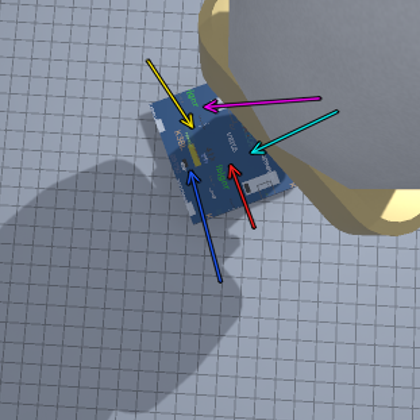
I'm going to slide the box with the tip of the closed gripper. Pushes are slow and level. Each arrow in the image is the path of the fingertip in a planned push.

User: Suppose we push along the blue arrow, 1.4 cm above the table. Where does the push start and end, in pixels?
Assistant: From (220, 281) to (190, 171)

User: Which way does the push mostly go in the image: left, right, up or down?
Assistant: up

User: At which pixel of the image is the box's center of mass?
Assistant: (223, 146)

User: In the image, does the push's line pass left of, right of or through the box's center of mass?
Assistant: Left of it

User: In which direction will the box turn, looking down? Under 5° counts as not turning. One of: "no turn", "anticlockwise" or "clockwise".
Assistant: clockwise
